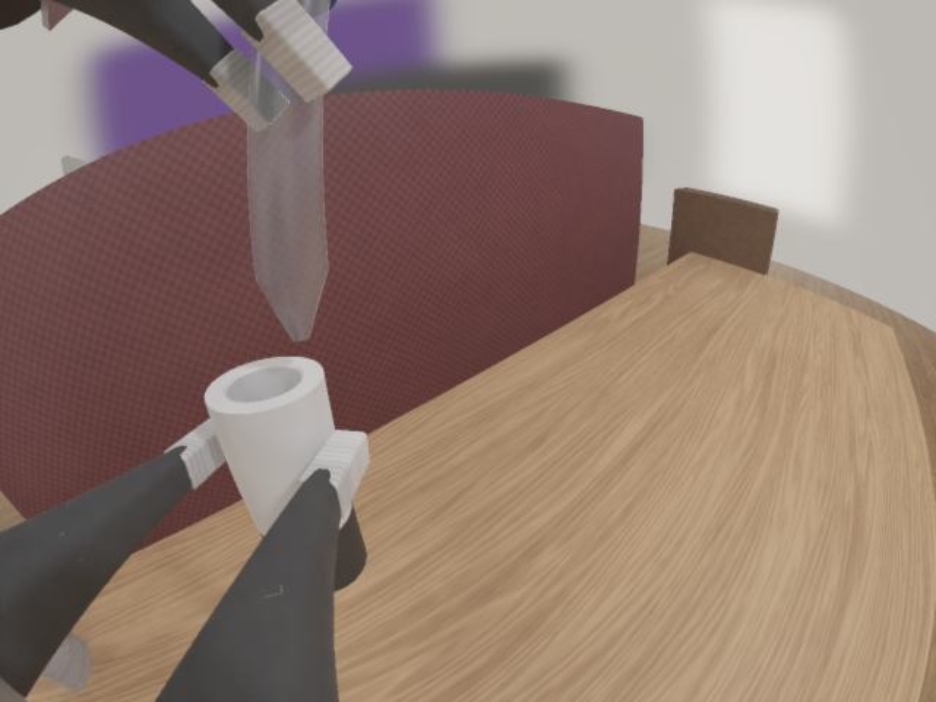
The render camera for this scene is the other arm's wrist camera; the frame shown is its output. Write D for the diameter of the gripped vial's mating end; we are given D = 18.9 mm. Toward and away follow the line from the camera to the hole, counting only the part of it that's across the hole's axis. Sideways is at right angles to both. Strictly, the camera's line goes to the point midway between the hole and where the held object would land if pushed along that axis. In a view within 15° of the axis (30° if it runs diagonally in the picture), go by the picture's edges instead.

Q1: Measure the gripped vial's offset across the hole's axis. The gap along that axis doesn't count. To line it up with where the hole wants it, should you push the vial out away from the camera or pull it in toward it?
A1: Pull in

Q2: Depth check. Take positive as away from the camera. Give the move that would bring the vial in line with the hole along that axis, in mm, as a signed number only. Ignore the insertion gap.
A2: -3.6

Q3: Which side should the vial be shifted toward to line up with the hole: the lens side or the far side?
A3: the lens side

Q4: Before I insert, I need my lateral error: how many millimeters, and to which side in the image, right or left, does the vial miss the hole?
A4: 12.3 mm, right

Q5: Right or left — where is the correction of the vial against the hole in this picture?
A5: Left
